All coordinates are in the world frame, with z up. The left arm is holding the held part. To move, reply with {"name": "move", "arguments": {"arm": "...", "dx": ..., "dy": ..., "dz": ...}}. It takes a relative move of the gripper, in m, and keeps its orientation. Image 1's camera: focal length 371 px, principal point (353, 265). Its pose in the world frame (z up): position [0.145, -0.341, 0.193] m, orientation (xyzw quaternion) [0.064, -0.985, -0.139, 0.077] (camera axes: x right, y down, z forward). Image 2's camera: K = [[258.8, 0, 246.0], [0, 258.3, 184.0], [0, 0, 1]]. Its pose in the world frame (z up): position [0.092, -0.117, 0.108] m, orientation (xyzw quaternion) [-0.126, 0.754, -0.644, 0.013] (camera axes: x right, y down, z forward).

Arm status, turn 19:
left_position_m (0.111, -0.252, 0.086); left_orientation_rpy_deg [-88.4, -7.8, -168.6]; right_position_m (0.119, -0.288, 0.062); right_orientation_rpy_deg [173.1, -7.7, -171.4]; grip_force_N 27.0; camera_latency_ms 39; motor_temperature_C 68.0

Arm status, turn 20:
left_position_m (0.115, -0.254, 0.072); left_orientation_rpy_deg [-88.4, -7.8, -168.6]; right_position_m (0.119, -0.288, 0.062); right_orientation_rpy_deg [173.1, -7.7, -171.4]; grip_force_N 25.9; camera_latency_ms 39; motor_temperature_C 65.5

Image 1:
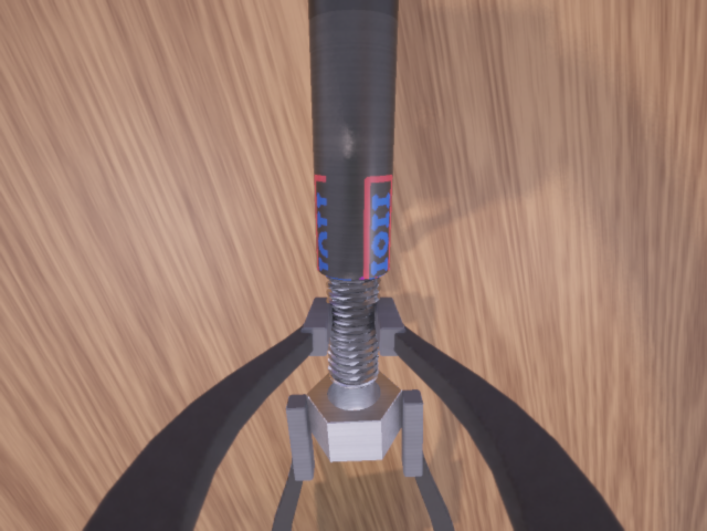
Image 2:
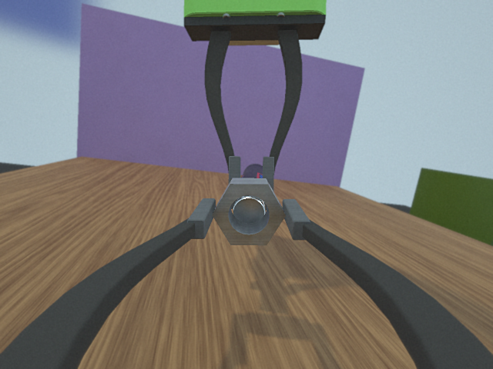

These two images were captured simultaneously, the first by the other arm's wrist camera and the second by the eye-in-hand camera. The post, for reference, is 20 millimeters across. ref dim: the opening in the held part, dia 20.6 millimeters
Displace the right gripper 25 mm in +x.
{"name": "move", "arguments": {"arm": "right", "dx": 0.025, "dy": 0.000, "dz": 0.000}}
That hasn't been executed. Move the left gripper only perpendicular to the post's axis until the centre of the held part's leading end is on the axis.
{"name": "move", "arguments": {"arm": "left", "dx": -0.001, "dy": 0.000, "dz": -0.006}}
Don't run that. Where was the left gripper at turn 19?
(0.111, -0.252, 0.086)
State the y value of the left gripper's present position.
-0.254
